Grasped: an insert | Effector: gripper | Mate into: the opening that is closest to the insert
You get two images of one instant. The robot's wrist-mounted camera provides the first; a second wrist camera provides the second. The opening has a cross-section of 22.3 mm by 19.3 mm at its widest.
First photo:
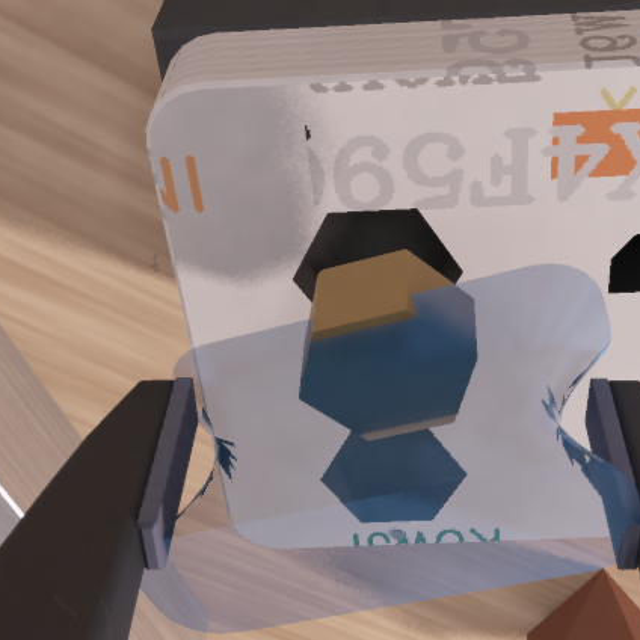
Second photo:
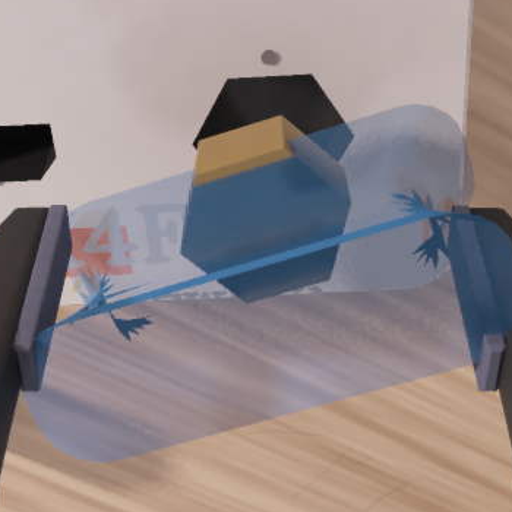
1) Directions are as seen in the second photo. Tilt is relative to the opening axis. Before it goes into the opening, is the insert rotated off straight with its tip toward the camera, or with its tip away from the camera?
It's rotated with its tip away from the camera.

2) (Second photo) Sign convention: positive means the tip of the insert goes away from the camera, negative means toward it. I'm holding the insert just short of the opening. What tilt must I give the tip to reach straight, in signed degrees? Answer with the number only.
-6

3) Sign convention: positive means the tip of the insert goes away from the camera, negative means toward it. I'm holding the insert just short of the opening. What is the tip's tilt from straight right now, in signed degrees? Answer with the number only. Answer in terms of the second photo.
6

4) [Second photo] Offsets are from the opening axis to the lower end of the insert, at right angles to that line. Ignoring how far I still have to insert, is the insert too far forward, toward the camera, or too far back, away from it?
It's too far back.

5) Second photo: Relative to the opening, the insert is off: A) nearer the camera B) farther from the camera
B

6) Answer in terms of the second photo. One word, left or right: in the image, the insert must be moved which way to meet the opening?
right

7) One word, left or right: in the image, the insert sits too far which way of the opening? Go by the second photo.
left

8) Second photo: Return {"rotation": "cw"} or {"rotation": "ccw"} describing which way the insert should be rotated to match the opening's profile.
{"rotation": "cw"}
